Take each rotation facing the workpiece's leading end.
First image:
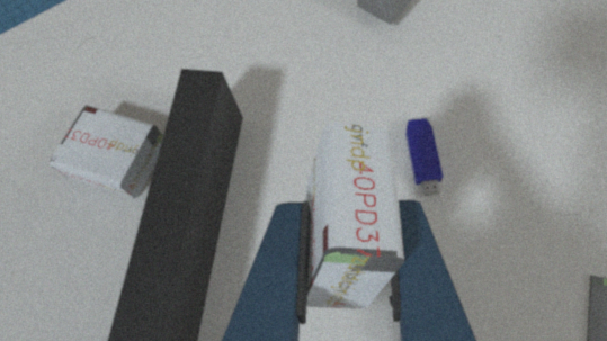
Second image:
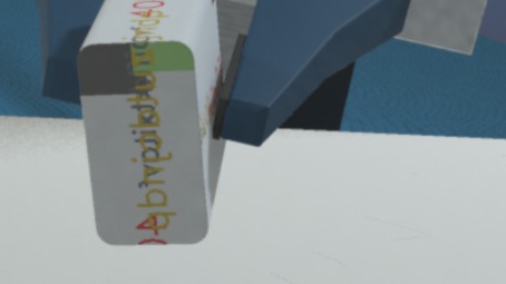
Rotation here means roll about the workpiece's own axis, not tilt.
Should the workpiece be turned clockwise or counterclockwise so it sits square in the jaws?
clockwise
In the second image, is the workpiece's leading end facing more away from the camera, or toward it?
toward
